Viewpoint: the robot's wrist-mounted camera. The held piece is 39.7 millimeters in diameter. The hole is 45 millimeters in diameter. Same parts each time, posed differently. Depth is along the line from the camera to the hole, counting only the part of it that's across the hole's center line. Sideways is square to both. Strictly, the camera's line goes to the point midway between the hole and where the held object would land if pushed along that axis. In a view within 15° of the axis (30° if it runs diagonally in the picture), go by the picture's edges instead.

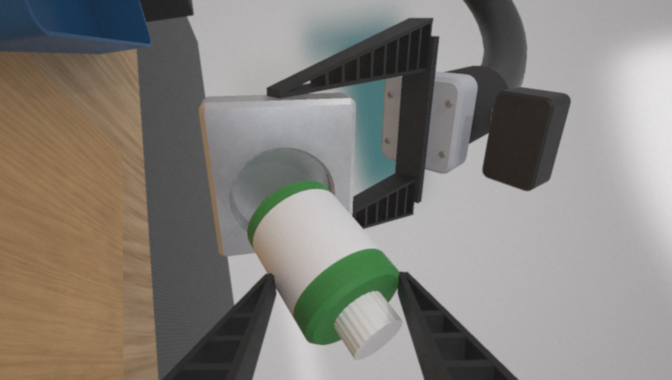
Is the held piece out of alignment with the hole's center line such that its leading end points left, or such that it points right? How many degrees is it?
17.2° left
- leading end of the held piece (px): [289, 214]
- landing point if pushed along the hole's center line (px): [286, 202]

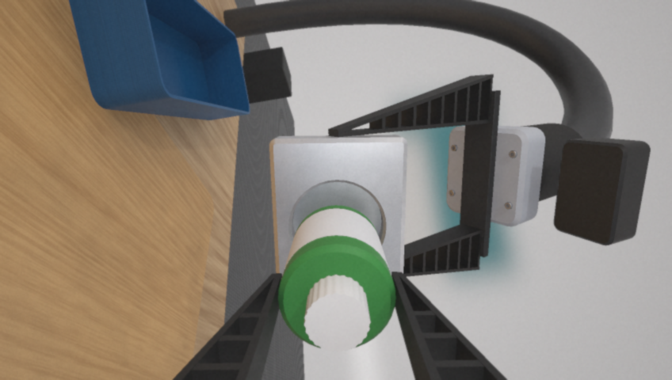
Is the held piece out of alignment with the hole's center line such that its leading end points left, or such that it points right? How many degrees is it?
0.0°
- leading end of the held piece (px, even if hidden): [336, 244]
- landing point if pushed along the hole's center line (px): [336, 238]

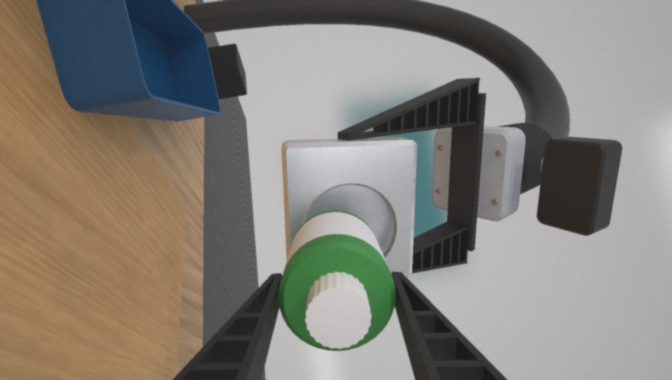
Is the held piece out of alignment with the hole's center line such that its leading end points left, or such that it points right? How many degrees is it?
4.5° right
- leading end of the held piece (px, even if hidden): [334, 250]
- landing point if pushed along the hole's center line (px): [332, 243]

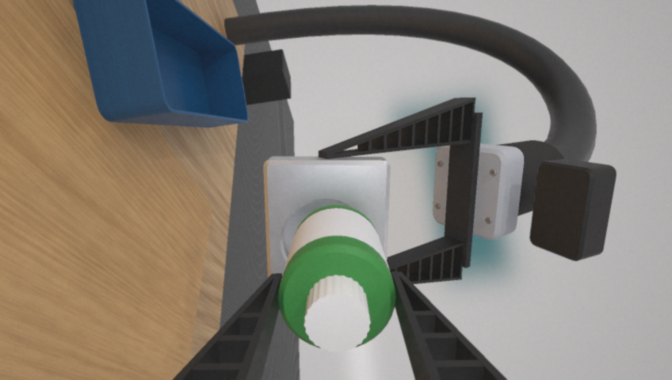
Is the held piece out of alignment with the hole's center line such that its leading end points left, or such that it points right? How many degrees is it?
0.0°
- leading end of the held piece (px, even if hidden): [336, 244]
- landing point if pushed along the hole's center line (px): [336, 229]

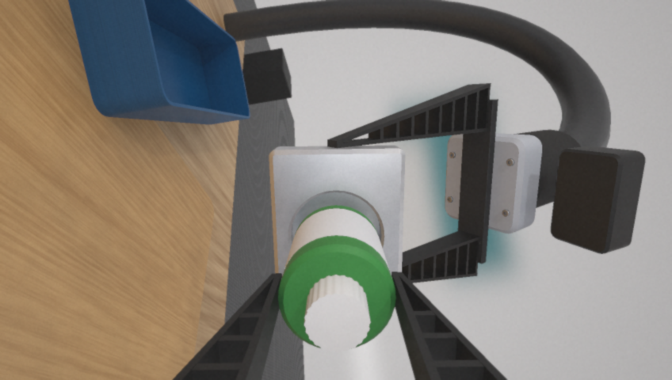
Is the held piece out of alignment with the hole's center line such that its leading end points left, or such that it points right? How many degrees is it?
0.0°
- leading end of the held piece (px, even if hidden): [336, 244]
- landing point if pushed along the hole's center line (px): [336, 237]

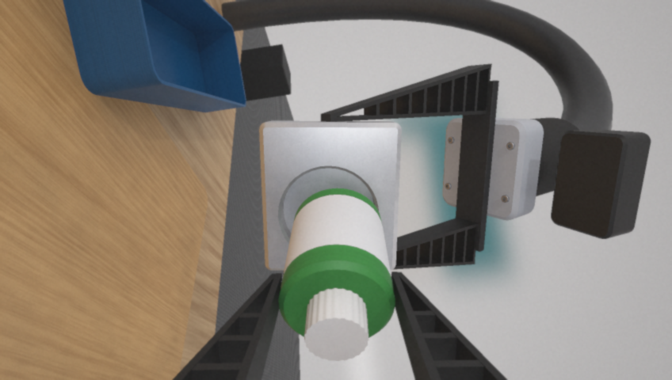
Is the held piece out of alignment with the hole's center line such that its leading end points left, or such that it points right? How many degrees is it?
0.6° right
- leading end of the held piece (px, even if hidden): [337, 224]
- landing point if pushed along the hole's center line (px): [337, 219]

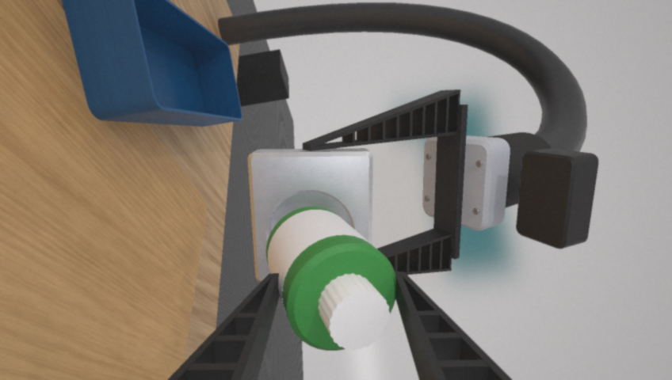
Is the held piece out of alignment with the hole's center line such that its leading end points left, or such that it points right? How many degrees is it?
18.0° left
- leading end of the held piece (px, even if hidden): [308, 246]
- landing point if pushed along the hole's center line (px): [312, 227]

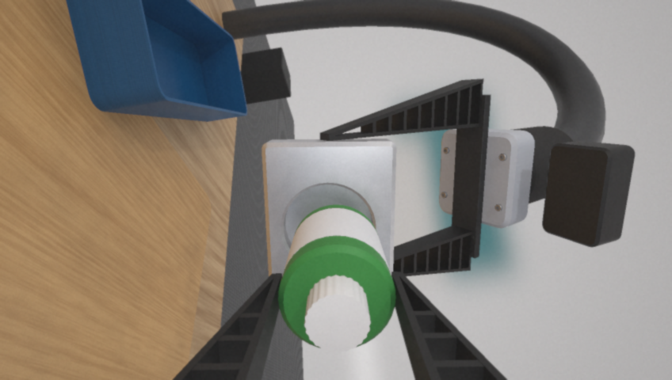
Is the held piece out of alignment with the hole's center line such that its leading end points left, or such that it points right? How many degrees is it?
0.2° left
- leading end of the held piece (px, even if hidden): [336, 244]
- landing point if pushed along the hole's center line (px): [335, 234]
